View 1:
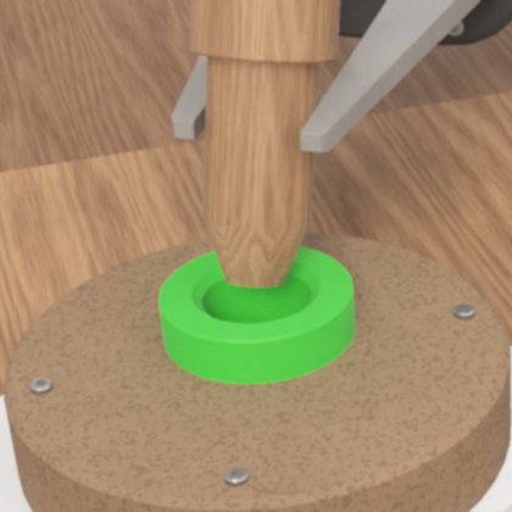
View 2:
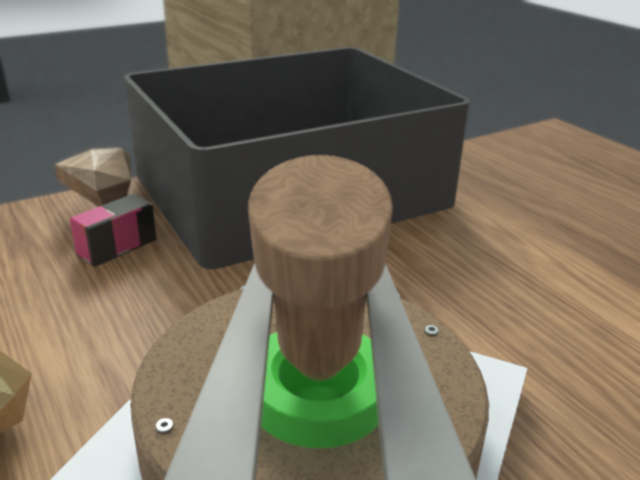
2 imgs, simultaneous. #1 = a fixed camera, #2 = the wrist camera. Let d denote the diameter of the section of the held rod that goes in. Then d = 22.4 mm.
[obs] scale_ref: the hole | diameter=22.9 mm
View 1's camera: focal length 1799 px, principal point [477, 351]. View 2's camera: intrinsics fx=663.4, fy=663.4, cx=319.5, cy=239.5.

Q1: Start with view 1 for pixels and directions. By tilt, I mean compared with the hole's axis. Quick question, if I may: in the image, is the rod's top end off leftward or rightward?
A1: It is off 8° rightward.
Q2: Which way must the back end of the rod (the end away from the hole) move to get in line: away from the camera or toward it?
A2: Toward it
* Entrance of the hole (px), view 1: [256, 289]
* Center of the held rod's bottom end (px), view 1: [254, 280]
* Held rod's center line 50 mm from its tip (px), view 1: [264, 38]
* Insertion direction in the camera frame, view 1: [0.02, 0.84, 0.54]
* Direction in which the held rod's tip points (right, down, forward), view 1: [-0.07, 0.97, 0.25]
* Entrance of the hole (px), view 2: [318, 366]
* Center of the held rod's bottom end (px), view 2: [319, 361]
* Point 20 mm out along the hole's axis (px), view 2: [320, 309]
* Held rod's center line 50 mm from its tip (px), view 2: [320, 245]
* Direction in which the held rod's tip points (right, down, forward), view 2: [0.00, 0.65, 0.76]
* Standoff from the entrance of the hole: 2 mm
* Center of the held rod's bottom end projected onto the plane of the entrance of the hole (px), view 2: [319, 366]
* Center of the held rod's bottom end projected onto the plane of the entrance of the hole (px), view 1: [255, 289]
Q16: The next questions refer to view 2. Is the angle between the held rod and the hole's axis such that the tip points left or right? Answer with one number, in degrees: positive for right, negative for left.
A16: 1
